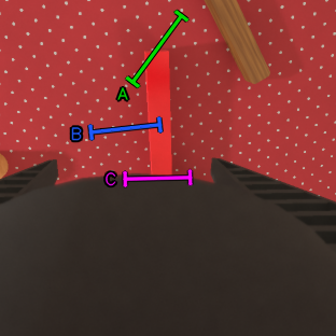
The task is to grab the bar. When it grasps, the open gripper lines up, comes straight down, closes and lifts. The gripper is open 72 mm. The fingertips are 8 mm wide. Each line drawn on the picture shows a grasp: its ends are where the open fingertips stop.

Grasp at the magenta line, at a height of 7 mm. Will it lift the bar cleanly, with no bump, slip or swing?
Yes
